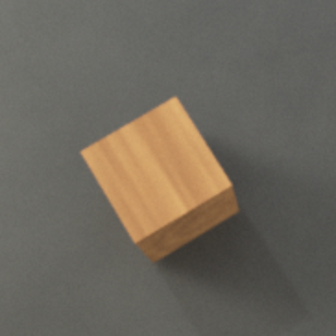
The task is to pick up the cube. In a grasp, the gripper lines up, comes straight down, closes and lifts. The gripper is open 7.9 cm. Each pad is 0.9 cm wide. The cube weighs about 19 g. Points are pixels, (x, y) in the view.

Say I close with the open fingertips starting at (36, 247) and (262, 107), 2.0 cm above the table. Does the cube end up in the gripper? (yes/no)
yes
